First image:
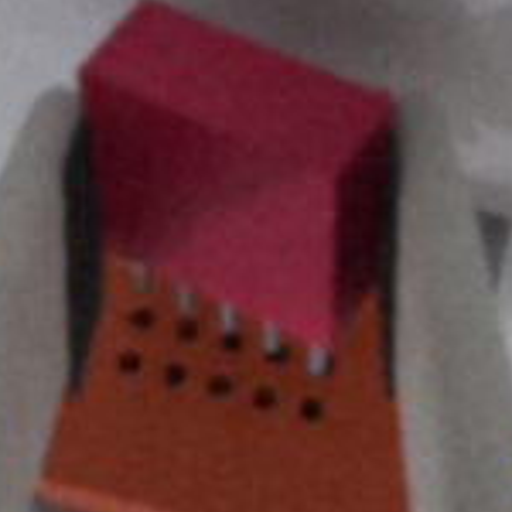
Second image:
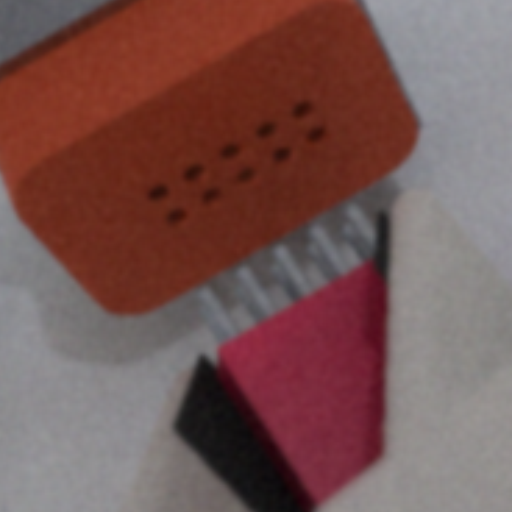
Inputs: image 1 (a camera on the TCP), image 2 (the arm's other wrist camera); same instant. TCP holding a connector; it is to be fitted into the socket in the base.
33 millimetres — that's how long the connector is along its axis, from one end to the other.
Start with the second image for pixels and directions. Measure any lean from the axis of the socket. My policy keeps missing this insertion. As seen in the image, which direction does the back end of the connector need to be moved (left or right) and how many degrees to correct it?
Left, 6.3 degrees
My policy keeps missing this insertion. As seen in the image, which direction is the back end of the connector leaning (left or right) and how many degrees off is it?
Right, 6.3 degrees
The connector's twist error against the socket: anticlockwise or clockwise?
The twist error is clockwise.
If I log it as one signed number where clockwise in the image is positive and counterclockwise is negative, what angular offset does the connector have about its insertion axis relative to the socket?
15.0°
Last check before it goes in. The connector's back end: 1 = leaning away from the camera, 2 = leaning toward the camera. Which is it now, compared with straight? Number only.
1
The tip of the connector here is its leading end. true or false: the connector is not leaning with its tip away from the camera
true
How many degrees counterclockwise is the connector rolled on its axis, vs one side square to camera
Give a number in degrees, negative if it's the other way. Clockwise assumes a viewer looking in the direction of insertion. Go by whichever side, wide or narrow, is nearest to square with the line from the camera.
-13.7
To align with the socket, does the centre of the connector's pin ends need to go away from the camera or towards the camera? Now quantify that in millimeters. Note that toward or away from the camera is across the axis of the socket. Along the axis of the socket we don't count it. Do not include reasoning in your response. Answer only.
3 mm towards
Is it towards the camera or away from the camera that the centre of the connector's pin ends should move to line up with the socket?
Towards
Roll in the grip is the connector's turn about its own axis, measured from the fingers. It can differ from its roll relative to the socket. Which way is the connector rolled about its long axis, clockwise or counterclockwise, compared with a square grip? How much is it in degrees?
29.0 degrees clockwise
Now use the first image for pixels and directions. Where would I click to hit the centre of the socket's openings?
(225, 361)
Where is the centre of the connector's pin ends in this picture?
(241, 305)
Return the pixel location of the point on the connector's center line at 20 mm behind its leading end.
(237, 178)
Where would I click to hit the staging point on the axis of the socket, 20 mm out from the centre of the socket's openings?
(216, 315)
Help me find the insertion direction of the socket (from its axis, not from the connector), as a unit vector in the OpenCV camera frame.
[0.00, 0.36, 0.93]
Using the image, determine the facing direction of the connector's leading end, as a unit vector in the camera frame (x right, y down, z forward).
[-0.01, 0.68, 0.73]
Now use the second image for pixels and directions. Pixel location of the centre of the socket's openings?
(240, 165)
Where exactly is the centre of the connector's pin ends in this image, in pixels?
(278, 258)
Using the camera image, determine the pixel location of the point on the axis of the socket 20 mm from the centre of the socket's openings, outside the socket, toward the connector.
(298, 276)
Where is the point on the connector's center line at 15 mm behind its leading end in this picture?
(345, 358)
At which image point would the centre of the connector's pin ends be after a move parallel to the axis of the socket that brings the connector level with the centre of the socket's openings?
(240, 185)
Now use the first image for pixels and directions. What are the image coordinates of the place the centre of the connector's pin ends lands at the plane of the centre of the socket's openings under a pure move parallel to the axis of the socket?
(245, 337)
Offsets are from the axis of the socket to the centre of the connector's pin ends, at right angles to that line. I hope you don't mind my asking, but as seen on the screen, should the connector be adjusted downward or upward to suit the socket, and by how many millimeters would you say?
Downward, 3 mm
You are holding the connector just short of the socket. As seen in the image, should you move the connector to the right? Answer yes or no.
No
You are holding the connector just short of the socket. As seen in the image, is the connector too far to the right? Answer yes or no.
Yes
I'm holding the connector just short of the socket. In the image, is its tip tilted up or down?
Down
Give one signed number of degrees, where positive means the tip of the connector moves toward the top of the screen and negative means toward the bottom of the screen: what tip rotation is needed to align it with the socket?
21.7
